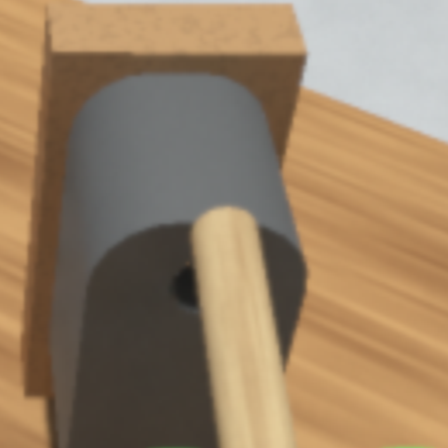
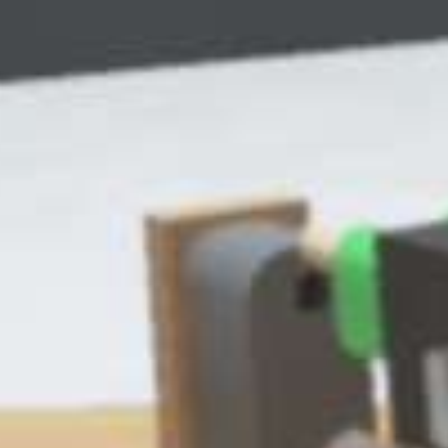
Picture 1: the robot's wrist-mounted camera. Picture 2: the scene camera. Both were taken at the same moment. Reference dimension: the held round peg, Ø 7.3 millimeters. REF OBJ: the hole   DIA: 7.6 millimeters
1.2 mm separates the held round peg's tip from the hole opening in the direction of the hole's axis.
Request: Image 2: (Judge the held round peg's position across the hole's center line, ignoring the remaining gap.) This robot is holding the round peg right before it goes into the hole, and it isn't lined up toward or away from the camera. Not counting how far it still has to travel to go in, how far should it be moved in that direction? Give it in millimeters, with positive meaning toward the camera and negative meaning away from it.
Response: -4 mm
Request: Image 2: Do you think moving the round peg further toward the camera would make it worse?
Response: Yes
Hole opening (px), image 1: [205, 286]
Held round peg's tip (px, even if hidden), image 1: [223, 228]
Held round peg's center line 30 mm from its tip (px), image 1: [254, 424]
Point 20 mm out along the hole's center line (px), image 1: [229, 408]
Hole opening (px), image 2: [313, 293]
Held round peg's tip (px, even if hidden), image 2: [314, 243]
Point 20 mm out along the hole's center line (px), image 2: [361, 309]
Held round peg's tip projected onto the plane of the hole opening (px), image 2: [311, 242]
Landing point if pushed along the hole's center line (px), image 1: [221, 221]
